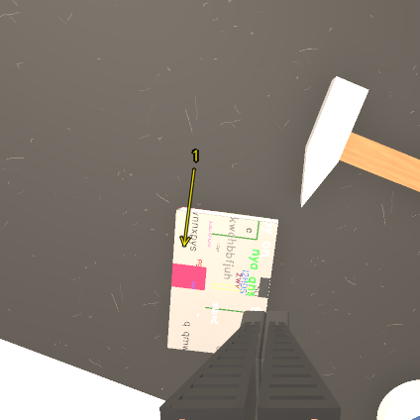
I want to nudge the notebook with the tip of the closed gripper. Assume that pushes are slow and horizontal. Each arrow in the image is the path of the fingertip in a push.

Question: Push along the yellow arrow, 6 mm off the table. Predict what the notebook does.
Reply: It slides, and turns counterclockwise by about 15° (seen from above).

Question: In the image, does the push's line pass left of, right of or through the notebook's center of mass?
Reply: Left of it

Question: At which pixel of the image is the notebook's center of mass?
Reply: (221, 285)

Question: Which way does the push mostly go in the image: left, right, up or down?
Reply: down
